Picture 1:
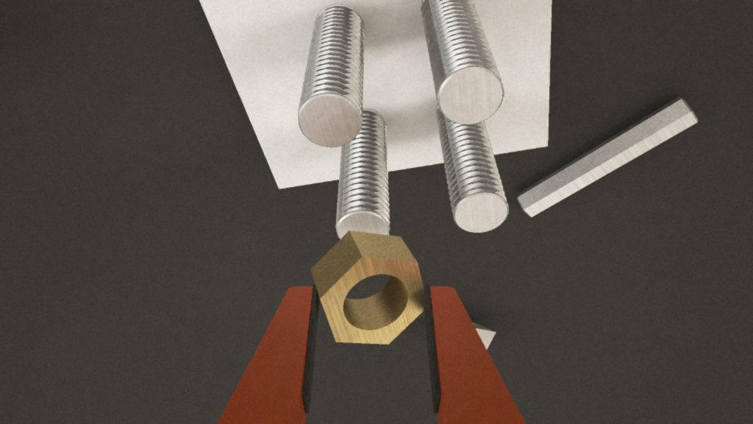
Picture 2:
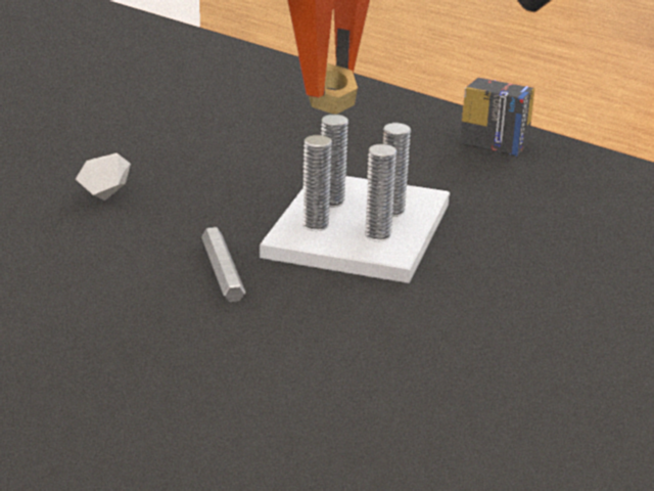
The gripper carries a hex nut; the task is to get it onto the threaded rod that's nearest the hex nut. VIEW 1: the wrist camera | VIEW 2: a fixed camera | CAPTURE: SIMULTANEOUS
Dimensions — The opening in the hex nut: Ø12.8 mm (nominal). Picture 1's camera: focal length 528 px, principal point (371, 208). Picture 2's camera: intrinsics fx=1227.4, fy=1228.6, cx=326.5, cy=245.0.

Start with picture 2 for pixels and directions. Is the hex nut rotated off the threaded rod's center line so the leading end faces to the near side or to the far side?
far side
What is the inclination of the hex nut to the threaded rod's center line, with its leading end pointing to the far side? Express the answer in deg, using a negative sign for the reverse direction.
21
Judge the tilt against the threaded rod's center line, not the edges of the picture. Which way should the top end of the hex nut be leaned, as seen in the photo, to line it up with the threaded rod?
Left
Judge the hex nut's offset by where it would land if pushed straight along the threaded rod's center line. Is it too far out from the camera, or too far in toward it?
Too far out from the camera, 1.2 mm.
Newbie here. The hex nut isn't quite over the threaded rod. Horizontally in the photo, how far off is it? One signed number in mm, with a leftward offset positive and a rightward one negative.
+2.3 mm
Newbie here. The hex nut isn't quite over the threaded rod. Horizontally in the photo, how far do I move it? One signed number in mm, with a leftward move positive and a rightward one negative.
-2.3 mm
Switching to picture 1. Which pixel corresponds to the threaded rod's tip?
(362, 231)
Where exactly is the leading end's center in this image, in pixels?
(362, 273)
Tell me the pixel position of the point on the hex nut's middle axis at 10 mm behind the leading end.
(375, 302)
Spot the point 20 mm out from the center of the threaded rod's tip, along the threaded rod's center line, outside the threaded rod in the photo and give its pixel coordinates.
(361, 306)
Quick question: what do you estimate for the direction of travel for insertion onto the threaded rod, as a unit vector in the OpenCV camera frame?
[0.00, -0.68, 0.74]
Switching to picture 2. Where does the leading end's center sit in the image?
(330, 97)
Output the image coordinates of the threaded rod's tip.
(334, 119)
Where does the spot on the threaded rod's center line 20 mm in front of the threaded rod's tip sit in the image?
(336, 76)
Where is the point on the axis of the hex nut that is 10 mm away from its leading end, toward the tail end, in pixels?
(333, 80)
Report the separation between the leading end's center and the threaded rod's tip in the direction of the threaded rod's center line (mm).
9.6 mm
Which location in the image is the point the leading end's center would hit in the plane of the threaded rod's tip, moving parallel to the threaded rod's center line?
(329, 118)
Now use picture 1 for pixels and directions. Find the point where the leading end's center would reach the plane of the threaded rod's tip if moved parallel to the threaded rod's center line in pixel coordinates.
(362, 239)
